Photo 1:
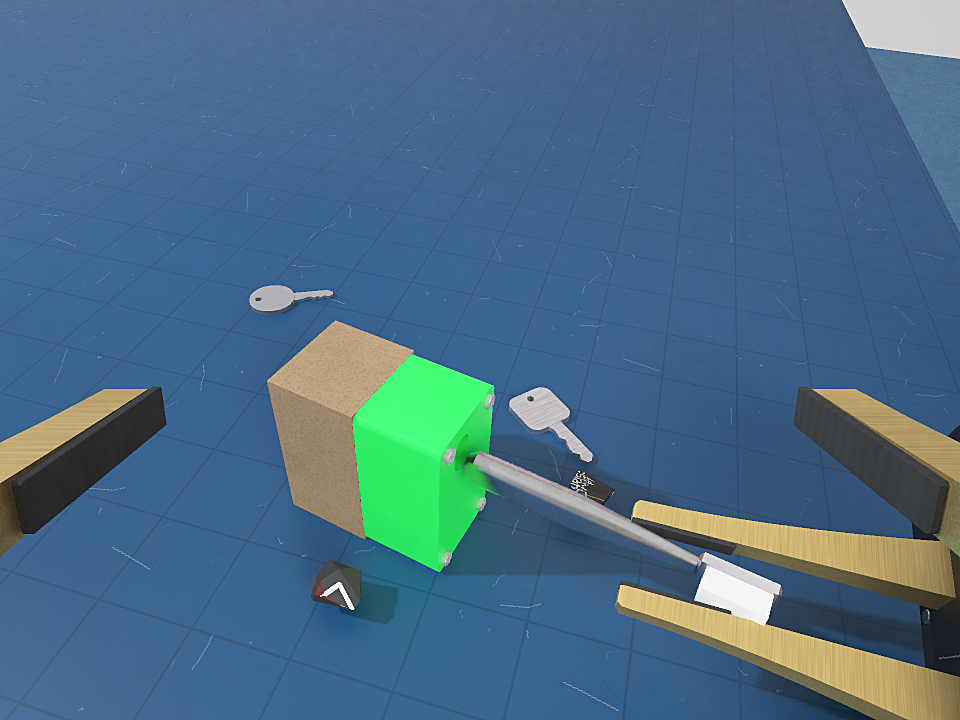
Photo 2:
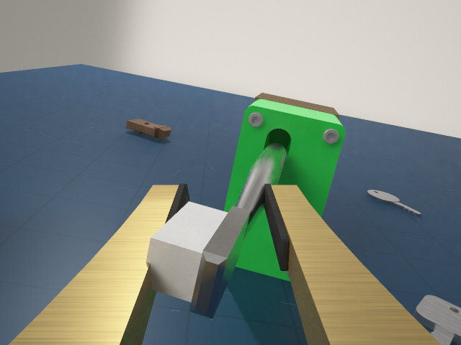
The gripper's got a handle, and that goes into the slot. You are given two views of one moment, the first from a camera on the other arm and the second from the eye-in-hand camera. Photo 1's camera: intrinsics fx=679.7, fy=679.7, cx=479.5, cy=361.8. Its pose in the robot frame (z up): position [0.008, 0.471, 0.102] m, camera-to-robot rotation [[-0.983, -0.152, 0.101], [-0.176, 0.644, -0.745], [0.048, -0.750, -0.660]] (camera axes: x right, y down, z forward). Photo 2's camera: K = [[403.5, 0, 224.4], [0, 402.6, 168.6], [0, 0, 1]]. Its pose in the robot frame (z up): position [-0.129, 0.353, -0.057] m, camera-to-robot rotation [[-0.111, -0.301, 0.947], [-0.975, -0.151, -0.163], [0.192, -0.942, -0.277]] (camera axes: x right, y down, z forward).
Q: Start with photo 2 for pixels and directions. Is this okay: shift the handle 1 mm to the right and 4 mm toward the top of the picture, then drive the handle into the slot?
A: Not yet. Swing the handle's rear end 2° toward the bottom of the picture, pivoting on its leading end. Then make that move, and slide it straight in.

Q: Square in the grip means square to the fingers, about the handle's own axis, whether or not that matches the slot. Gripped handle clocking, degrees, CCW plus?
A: -13°

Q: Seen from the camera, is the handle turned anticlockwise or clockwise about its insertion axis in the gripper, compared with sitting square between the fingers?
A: Clockwise
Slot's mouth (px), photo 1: (461, 452)
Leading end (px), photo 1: (468, 463)
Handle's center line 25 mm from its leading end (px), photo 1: (527, 489)
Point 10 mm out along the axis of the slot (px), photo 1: (485, 462)
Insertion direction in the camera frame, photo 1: [-0.89, -0.33, 0.31]
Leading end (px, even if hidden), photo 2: (274, 158)
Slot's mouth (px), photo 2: (276, 147)
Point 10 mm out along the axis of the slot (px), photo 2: (275, 152)
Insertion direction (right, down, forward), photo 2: [0.18, -0.24, 0.95]
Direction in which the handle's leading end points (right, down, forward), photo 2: [0.21, -0.20, 0.96]
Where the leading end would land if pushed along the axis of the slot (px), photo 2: (274, 157)
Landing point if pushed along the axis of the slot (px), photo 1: (461, 460)

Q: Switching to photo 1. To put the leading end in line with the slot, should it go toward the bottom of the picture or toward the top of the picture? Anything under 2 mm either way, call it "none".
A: Up

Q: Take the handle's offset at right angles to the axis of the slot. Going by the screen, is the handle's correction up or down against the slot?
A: The correction is up on the screen.

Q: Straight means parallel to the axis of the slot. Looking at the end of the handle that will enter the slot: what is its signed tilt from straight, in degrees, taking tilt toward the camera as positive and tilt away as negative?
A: -3°

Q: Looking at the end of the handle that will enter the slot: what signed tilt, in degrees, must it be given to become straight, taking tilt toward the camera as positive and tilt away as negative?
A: 3°

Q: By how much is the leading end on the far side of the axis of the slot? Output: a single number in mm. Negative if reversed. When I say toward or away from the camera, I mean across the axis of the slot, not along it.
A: 4
